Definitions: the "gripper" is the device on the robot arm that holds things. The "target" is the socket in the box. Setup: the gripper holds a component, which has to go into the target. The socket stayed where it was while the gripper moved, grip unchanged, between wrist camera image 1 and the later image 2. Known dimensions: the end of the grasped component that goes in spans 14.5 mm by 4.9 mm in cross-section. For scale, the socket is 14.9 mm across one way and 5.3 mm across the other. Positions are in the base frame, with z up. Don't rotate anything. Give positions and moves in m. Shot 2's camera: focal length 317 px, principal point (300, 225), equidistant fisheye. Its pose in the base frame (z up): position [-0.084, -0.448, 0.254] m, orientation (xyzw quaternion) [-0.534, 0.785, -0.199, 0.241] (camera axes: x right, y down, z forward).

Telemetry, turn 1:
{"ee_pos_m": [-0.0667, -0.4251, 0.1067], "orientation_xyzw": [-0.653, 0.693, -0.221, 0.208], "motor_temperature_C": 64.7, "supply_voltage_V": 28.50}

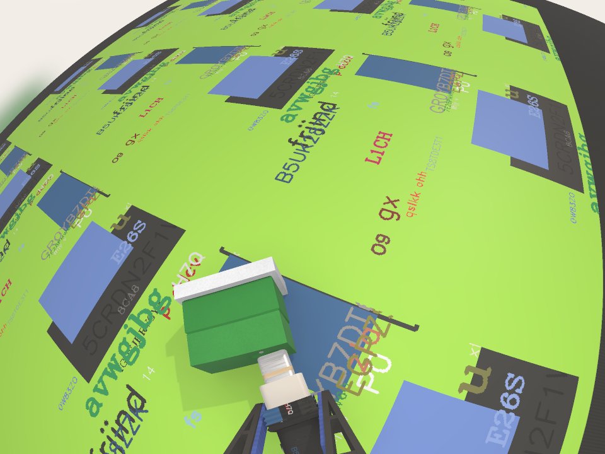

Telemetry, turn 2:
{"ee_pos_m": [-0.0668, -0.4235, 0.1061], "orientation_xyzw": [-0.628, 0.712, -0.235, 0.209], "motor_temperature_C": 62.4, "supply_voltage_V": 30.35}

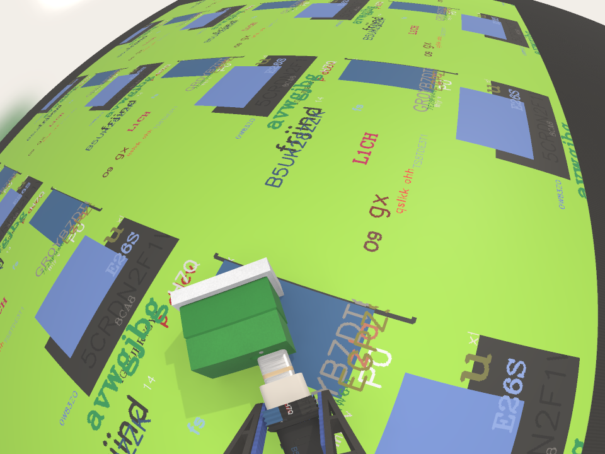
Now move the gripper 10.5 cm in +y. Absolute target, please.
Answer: [-0.0668, -0.3185, 0.1061]
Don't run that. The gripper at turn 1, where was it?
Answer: [-0.0667, -0.4251, 0.1067]
